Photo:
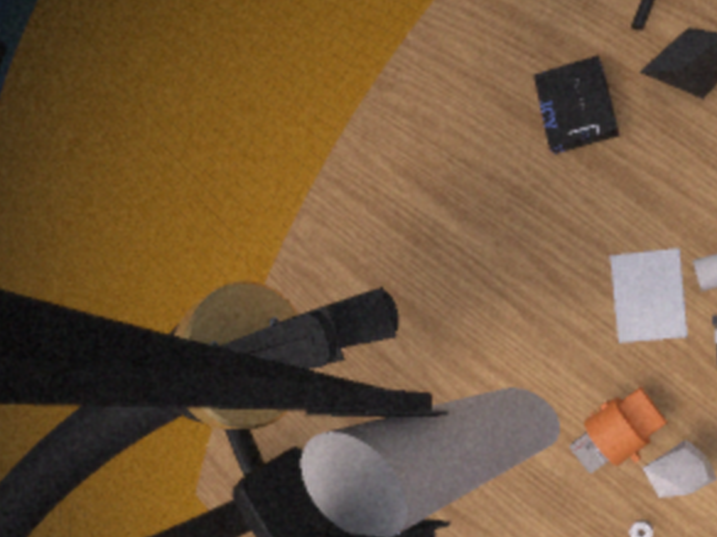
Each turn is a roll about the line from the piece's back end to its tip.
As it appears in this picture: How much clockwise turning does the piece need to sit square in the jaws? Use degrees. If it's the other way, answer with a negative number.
-21
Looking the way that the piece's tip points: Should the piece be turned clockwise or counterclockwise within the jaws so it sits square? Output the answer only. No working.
counterclockwise
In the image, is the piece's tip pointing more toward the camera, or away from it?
away
